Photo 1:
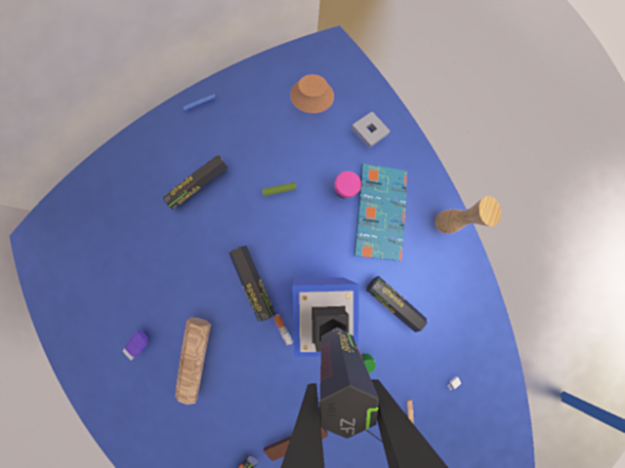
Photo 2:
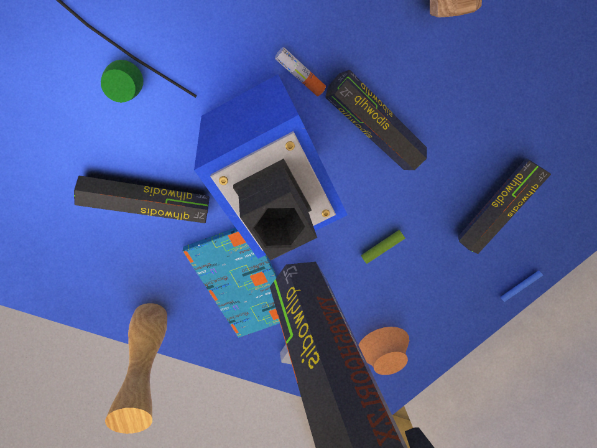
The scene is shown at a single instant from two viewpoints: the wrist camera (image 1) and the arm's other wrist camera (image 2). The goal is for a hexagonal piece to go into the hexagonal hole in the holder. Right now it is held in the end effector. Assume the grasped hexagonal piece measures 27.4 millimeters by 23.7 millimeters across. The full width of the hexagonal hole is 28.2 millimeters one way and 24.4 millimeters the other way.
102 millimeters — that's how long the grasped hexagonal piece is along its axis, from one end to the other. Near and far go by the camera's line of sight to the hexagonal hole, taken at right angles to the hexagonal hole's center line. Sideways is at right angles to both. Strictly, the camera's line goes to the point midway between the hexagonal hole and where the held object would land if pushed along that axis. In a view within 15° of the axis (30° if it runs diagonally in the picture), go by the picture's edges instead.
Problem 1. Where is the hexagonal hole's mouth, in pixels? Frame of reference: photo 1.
(332, 333)
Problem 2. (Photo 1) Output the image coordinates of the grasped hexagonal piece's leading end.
(336, 344)
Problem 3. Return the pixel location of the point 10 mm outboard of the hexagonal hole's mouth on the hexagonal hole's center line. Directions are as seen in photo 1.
(334, 336)
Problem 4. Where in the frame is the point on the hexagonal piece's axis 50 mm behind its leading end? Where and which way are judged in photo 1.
(341, 368)
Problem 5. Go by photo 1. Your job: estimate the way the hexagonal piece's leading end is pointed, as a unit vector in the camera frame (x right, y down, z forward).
[0.08, 0.08, 0.99]
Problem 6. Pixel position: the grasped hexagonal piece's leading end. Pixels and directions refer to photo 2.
(298, 282)
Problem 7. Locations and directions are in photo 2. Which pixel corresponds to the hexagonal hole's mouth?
(280, 228)
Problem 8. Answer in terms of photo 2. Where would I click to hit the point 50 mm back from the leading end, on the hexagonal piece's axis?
(333, 372)
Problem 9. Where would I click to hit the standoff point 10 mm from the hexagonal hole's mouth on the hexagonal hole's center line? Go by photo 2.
(282, 238)
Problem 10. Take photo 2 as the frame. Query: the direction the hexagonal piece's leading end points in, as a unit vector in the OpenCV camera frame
[-0.25, -0.52, 0.82]
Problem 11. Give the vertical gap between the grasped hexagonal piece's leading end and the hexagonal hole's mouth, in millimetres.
42 mm
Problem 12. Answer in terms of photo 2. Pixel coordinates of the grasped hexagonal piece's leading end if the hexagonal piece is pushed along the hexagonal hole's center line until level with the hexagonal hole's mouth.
(286, 231)
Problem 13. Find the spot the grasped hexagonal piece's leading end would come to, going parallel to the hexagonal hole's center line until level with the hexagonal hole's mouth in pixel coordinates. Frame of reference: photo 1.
(330, 330)
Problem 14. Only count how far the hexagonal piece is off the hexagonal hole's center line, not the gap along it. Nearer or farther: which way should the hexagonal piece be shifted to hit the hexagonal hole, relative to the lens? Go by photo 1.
Farther
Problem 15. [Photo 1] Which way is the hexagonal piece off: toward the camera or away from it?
Toward the camera, 4 mm.
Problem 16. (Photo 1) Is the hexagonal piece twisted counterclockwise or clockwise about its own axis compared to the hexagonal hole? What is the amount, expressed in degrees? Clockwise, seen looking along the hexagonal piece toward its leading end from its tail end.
0 deg
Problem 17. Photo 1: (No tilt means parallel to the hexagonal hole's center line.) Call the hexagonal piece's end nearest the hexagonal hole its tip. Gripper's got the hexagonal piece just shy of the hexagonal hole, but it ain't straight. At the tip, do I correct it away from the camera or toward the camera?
Toward
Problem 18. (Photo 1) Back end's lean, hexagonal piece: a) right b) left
b
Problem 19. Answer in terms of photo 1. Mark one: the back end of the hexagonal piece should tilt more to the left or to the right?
right
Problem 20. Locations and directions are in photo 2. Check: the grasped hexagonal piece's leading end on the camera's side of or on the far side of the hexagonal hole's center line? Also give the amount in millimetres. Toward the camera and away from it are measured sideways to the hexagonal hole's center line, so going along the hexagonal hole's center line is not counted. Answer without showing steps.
far side, 3 mm
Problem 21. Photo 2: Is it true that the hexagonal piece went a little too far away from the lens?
Yes
